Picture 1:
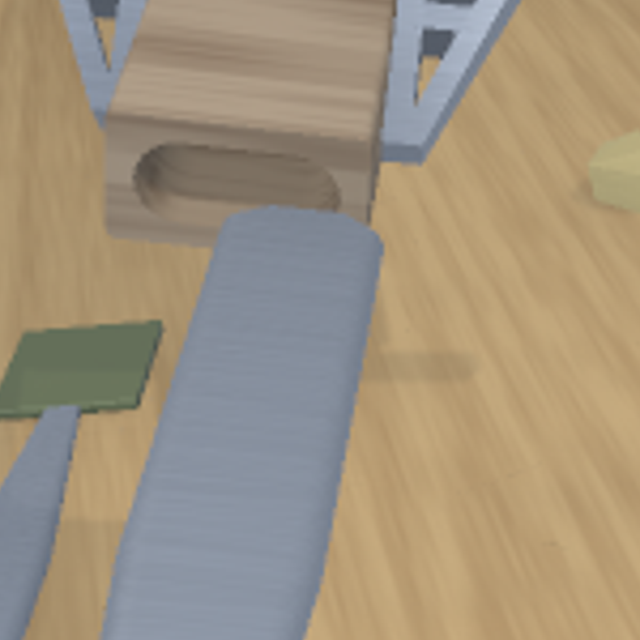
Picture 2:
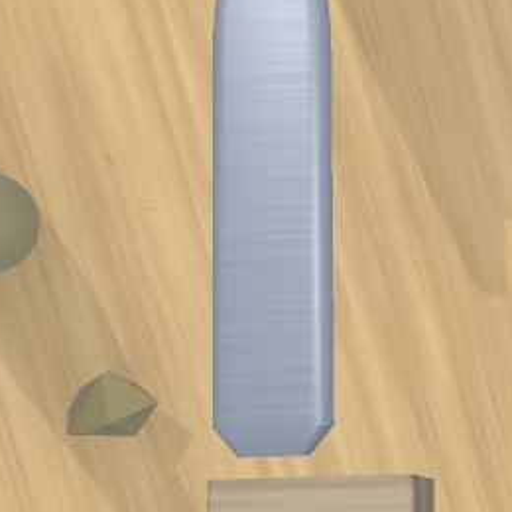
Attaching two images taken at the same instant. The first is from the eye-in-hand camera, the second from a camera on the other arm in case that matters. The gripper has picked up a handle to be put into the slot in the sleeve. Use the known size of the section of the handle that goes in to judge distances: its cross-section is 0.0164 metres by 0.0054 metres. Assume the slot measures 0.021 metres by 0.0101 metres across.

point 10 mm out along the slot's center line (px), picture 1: (222, 246)
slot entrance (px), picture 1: (237, 189)
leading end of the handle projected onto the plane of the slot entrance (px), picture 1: (311, 203)
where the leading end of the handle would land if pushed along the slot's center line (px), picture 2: (273, 481)
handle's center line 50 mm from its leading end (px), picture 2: (272, 97)
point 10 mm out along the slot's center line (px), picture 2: (328, 406)
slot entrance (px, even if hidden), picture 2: (326, 479)
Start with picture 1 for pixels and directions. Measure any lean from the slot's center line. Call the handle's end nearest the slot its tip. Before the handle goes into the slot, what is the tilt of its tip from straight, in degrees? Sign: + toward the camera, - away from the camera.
-7.0°
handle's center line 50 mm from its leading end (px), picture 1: (236, 504)
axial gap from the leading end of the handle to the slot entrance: 3 mm
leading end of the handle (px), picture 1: (306, 223)
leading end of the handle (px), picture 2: (274, 456)
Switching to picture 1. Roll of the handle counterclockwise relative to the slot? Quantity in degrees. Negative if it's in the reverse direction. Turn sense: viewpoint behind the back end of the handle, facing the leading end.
-0.2
